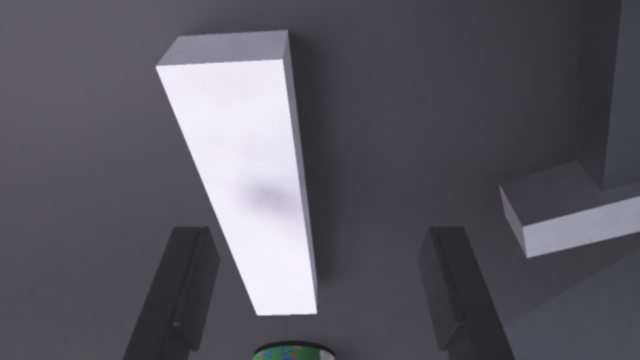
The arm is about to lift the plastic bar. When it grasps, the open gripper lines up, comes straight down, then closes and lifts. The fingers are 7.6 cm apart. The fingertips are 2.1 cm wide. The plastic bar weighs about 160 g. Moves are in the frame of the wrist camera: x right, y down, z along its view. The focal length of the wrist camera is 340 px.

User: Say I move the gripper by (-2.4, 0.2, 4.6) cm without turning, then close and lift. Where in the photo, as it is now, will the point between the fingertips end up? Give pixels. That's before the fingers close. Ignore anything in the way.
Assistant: (270, 229)

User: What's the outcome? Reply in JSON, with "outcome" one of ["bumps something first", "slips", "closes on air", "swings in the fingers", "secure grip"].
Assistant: {"outcome": "secure grip"}
